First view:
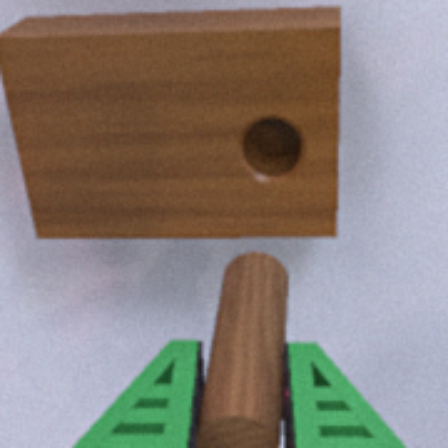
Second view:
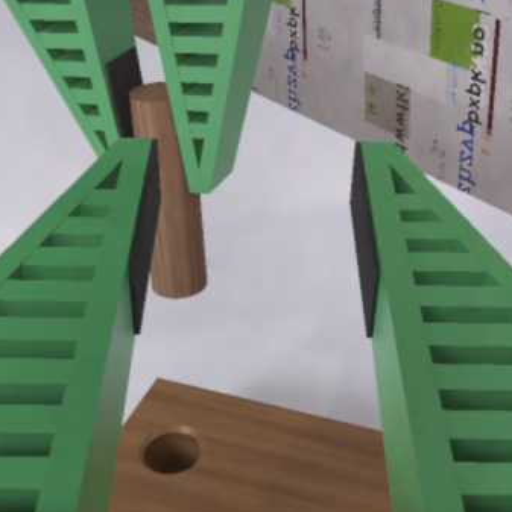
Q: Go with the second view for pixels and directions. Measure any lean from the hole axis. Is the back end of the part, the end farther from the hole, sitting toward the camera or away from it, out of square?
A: Away from it
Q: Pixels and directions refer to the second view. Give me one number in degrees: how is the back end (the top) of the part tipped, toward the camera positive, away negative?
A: -3°
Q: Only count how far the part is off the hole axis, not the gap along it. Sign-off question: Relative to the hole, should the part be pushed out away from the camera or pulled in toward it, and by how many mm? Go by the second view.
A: In toward the camera, 9.1 mm
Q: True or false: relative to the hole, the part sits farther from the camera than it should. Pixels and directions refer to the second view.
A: True
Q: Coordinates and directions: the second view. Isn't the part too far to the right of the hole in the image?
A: Yes
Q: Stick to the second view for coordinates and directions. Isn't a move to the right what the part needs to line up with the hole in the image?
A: No
